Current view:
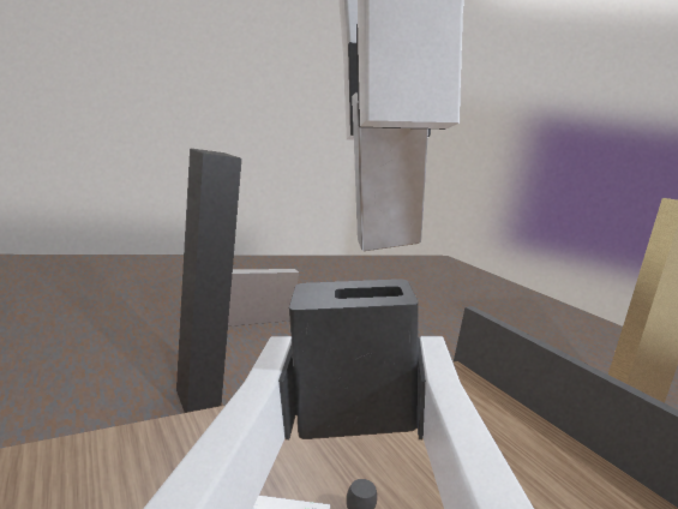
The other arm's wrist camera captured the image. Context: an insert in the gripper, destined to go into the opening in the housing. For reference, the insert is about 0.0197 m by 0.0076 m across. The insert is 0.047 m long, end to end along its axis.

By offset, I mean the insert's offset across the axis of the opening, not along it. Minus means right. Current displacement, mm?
-7.0 mm
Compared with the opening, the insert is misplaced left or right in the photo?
Right
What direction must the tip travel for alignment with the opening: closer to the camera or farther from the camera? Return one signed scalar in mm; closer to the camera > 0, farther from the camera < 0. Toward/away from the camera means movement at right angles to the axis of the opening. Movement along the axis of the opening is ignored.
+0.6
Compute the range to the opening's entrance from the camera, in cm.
14.6 cm
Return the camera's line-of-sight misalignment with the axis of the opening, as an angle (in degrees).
71 deg
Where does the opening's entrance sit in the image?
(368, 292)
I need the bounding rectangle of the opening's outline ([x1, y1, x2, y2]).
[334, 285, 404, 299]
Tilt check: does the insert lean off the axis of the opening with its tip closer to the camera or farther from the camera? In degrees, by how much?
Farther, 20 deg
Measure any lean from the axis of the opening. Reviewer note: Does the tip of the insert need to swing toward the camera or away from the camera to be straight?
The tip needs to swing 20° toward the camera.
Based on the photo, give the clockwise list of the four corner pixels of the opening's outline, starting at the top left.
(334, 288), (400, 285), (404, 295), (334, 299)
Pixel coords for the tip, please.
(389, 242)
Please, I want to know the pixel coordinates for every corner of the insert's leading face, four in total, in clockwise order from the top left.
(360, 241), (412, 234), (418, 243), (364, 251)
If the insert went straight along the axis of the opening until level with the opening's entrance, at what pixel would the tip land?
(389, 291)
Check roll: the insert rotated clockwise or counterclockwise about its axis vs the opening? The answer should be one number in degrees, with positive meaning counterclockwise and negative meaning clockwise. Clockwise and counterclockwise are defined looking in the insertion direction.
+9
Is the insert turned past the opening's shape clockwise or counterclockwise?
counterclockwise
